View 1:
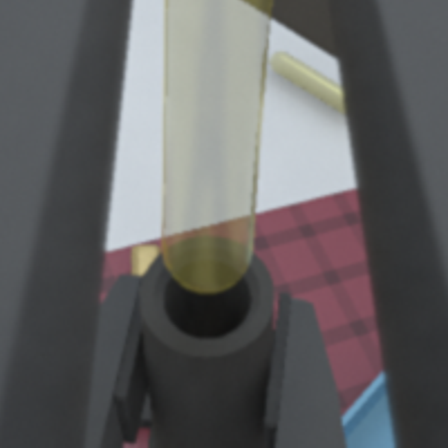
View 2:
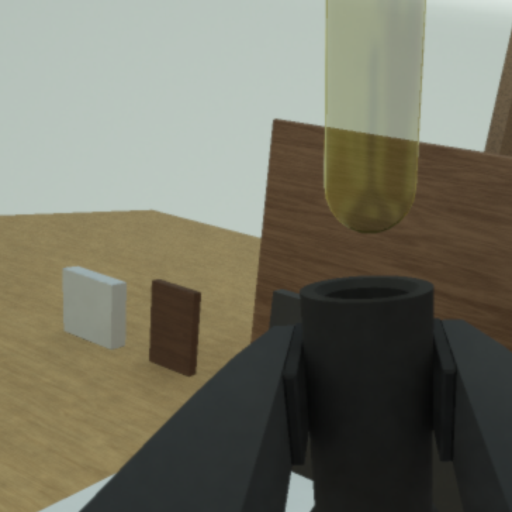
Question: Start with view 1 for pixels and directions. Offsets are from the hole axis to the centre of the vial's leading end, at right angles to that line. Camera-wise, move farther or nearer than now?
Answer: Farther

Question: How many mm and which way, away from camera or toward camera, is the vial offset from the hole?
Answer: 3.3 mm toward the camera.

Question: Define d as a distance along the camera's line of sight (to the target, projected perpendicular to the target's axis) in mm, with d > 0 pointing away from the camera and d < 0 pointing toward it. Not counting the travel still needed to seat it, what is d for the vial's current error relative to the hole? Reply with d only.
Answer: -3.3

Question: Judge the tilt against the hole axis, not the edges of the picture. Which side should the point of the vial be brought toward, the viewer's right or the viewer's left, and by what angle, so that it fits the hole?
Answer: The viewer's right, 4°

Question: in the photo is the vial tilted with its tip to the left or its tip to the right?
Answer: left
